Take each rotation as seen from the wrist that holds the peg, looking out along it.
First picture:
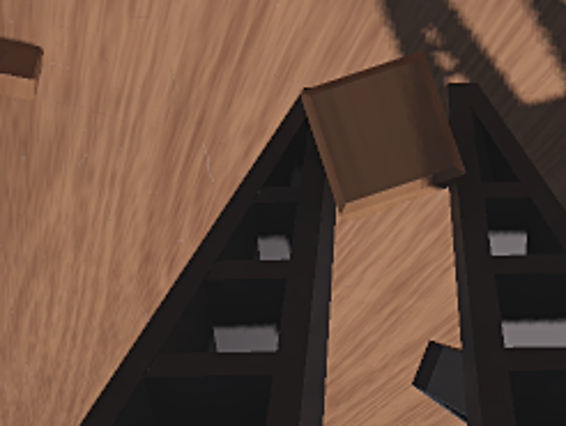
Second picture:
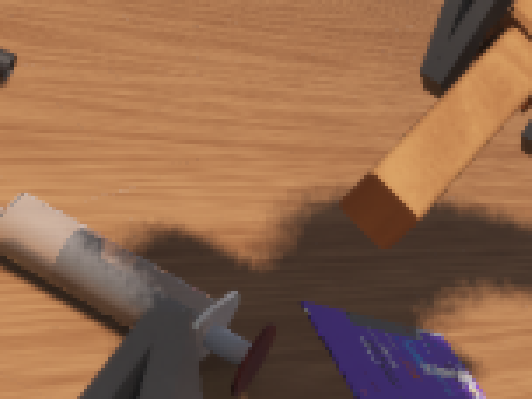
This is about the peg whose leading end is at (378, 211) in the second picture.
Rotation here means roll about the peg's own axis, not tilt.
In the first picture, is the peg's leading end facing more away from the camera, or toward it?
away

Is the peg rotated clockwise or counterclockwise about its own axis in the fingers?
counterclockwise
